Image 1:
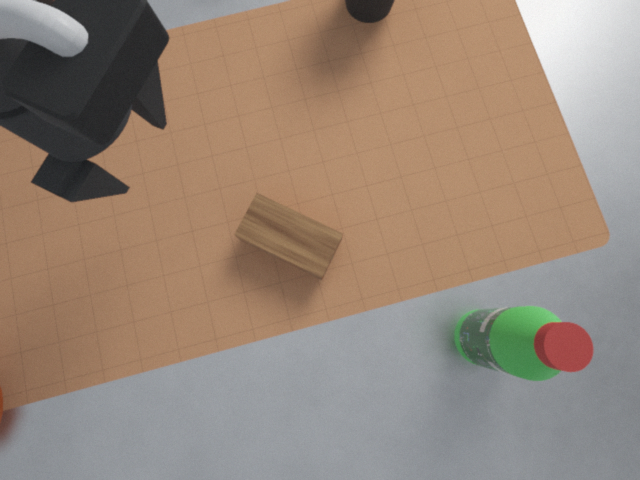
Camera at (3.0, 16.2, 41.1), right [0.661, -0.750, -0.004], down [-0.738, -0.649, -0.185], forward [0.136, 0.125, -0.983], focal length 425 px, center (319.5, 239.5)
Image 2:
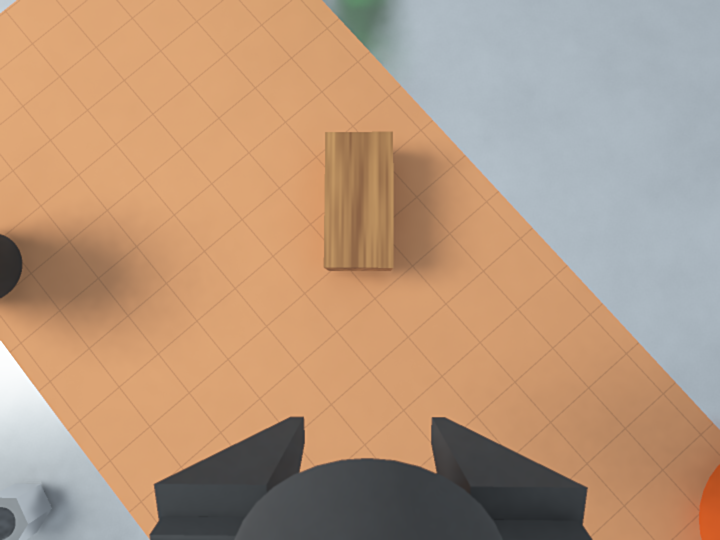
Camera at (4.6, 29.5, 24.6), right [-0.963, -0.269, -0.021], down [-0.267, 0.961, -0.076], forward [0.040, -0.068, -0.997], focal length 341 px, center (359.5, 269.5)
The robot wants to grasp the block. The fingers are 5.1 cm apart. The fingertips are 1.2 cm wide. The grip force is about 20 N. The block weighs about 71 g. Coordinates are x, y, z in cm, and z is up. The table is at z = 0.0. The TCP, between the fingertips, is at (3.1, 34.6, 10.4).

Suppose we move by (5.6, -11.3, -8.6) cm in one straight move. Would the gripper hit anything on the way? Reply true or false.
true

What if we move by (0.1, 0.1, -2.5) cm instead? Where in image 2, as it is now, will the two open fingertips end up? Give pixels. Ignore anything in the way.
(310, 409) and (418, 409)

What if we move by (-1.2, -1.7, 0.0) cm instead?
(343, 394) and (469, 394)

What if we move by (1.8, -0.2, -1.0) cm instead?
(270, 404) and (387, 404)
